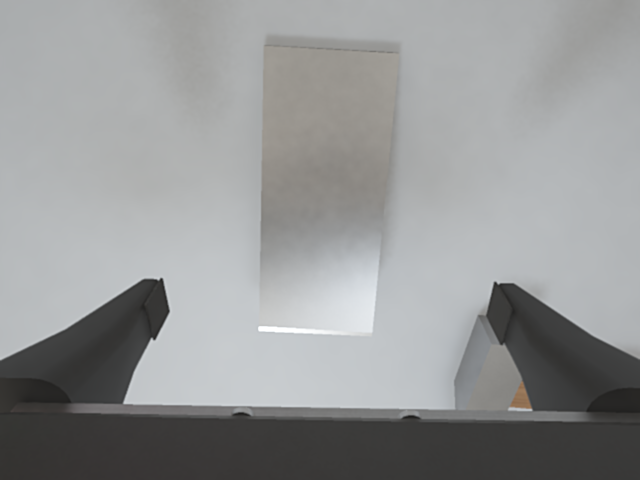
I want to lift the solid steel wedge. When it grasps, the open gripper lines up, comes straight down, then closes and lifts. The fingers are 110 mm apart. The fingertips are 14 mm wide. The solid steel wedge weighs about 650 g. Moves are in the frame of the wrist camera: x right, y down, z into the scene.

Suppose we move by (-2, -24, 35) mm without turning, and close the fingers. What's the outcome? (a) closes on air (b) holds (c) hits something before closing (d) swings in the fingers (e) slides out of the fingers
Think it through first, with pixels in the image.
Open fingertips: (192, 227) and (452, 230)
Their height above the table: 8 mm
Way in: clear.
The fingers overlap it by 12 mm from their tips.
Width at the pads: 48 mm
Once gripped, the pads press on it head-on.
Weight: about 650 g
Center of mass: (321, 230), 1 mm horizontally from the middle of where it's gripped
The pads can hold that.
Answer: b

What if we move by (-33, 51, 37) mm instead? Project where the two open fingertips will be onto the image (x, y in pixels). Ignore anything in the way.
(120, 402) and (377, 407)

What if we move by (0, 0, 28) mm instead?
(191, 286) and (462, 289)

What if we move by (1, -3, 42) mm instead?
(203, 277) and (454, 280)

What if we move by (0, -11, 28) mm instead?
(191, 260) and (462, 263)

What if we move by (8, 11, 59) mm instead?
(227, 301) and (458, 304)

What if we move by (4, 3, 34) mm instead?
(205, 292) and (467, 295)

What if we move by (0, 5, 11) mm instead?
(177, 304) and (477, 308)

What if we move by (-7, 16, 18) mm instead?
(164, 329) and (452, 333)
